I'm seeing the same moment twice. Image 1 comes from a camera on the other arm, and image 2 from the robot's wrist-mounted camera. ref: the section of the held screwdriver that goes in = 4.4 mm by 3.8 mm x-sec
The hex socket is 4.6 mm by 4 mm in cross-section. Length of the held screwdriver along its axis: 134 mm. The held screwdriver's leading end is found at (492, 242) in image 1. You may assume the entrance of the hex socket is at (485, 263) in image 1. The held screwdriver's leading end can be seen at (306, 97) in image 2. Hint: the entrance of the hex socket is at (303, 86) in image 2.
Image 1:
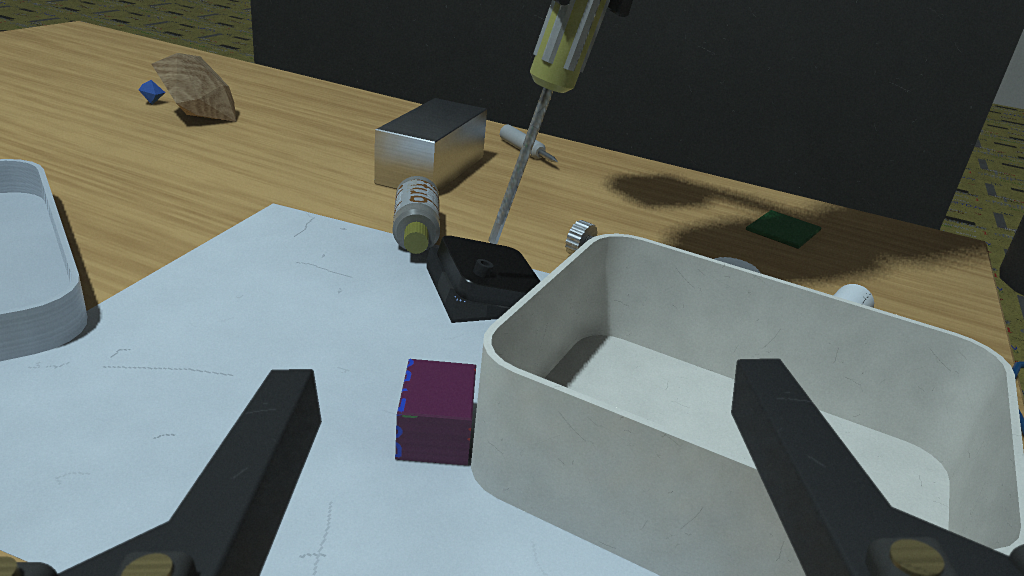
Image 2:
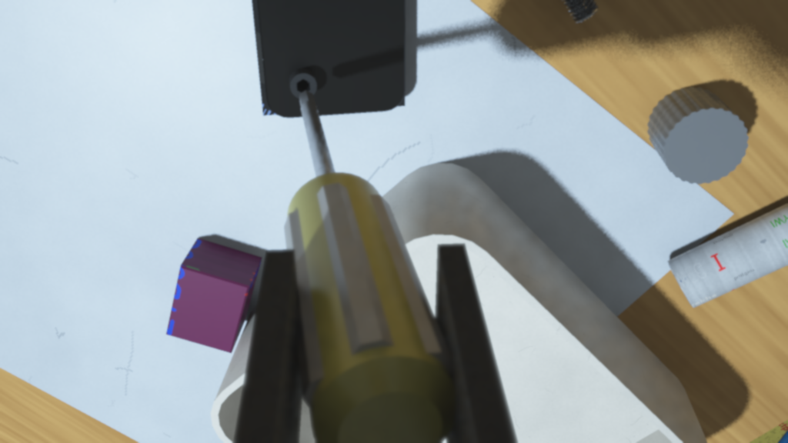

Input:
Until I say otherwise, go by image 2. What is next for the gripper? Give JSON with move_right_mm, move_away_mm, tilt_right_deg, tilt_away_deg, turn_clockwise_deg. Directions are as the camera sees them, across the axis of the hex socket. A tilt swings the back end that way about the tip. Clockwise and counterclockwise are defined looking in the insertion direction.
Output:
{"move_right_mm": 0.0, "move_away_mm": 0.1, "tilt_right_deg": 0, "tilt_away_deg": 0, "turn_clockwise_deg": 0}
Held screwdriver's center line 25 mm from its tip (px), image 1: (511, 191)
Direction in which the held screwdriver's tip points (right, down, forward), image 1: [-0.33, 0.86, 0.40]
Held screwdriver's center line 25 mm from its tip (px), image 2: (313, 128)
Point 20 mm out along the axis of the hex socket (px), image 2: (309, 108)
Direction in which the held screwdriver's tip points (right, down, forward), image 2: [-0.19, -0.46, 0.87]
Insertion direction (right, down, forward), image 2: [-0.19, -0.46, 0.86]
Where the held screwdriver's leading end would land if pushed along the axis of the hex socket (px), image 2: (303, 86)
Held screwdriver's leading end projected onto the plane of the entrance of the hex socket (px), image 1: (484, 263)
